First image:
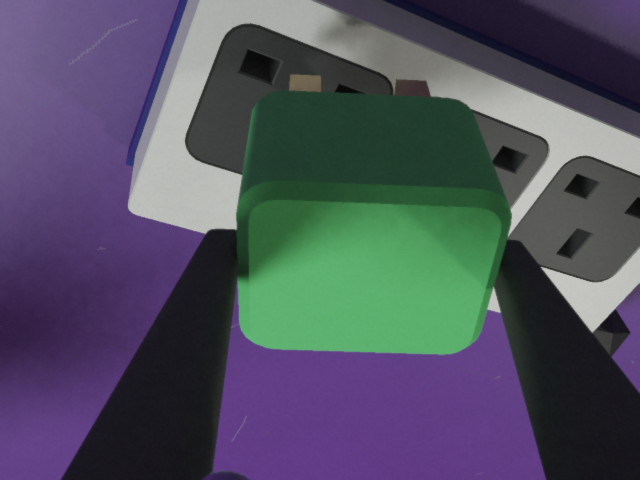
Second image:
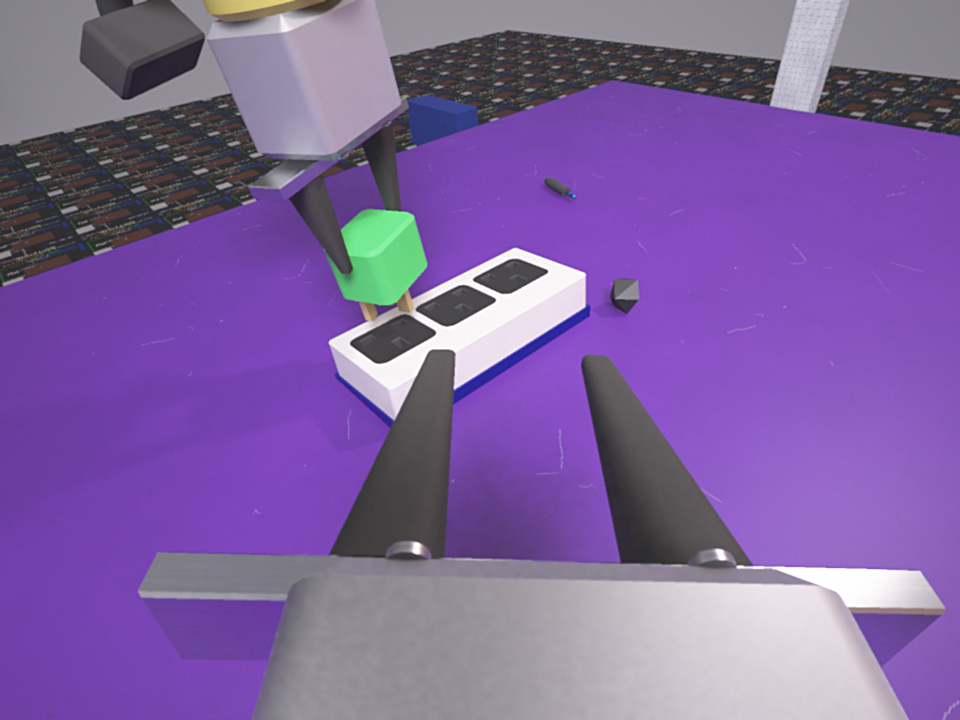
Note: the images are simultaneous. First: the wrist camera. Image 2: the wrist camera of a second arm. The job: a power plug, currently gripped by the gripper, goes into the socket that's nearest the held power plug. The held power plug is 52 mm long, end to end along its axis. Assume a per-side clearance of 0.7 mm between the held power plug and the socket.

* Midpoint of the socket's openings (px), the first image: (289, 119)
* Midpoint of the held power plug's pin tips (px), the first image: (353, 125)
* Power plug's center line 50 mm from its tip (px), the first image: (367, 276)
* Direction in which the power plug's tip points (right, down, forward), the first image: [0.00, -0.62, 0.79]
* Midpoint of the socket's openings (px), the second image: (393, 337)
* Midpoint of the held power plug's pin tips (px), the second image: (396, 308)
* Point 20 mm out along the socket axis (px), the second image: (385, 307)
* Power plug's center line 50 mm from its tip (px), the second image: (369, 232)
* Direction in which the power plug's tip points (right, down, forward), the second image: [0.17, 0.73, 0.67]
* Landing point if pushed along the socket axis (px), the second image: (399, 324)
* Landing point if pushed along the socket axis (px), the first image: (345, 102)

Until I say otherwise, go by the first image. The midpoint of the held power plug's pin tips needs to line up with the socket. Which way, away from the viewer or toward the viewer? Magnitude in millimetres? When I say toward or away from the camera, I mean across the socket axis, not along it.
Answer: Away, 0.2 mm

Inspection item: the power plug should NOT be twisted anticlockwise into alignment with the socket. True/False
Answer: True

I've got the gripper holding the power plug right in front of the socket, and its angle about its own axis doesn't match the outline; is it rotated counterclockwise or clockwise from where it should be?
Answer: It's rotated 22° counterclockwise from where it should be.

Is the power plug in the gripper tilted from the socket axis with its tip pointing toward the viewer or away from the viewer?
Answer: Away

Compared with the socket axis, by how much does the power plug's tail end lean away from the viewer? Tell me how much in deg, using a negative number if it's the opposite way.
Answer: -2

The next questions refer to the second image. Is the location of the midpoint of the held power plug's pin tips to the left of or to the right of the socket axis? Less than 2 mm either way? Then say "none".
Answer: Right
